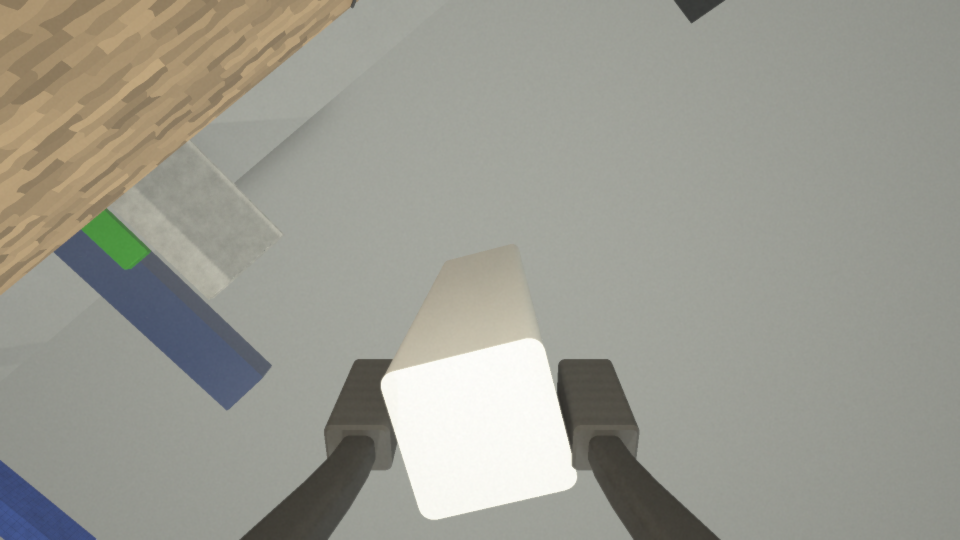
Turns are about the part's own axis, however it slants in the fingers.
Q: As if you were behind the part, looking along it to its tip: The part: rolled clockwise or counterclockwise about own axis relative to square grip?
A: counterclockwise
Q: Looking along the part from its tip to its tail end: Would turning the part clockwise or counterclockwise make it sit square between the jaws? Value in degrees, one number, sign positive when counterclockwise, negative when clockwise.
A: 15
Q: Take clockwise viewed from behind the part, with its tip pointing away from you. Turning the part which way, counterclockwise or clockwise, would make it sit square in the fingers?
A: clockwise
